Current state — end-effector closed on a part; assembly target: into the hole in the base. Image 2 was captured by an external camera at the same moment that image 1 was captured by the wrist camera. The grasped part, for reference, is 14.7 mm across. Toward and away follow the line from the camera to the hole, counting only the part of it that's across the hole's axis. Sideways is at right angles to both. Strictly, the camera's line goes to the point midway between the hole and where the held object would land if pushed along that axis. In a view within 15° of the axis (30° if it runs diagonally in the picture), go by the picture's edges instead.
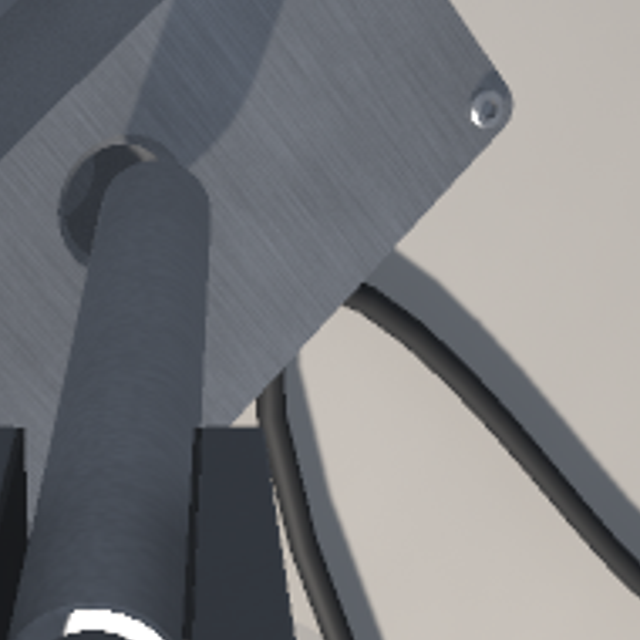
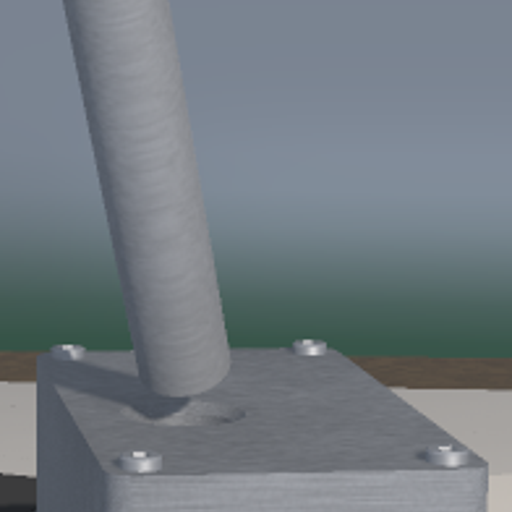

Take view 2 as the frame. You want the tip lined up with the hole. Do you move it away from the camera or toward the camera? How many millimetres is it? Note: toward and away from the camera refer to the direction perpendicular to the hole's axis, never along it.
toward, 1.1 mm
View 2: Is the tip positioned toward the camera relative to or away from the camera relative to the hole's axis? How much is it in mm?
away, 1.1 mm
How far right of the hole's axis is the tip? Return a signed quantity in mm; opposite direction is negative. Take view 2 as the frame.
0.2
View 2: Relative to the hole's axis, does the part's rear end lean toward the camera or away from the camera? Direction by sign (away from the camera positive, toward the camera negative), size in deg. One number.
-30
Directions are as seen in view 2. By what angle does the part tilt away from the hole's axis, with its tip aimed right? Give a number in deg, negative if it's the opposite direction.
9
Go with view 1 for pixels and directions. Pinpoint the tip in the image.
[156, 212]
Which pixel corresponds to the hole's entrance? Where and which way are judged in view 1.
[124, 205]
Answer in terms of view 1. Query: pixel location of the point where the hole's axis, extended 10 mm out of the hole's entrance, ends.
[158, 220]
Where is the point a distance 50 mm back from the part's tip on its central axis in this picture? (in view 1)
[135, 369]
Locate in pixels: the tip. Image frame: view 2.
[184, 366]
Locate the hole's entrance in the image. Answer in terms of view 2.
[183, 412]
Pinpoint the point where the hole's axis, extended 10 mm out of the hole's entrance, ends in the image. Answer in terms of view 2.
[183, 350]
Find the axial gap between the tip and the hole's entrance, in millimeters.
7.3 mm
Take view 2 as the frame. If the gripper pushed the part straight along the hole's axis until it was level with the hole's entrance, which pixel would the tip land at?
[184, 411]
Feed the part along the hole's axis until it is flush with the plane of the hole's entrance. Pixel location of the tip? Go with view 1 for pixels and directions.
[131, 201]
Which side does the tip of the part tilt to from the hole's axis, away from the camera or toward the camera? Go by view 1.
away
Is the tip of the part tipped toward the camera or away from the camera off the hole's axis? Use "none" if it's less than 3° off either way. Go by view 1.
away
